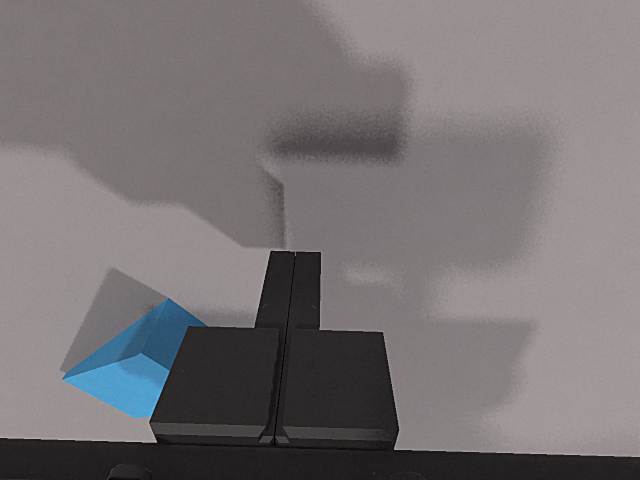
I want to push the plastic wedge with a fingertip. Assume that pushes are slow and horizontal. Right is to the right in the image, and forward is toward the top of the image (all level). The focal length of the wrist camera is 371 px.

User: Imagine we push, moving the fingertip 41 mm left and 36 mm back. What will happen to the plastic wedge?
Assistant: It slides along with almost no turn.

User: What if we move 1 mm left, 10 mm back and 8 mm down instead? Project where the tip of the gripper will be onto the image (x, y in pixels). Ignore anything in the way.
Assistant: (296, 289)
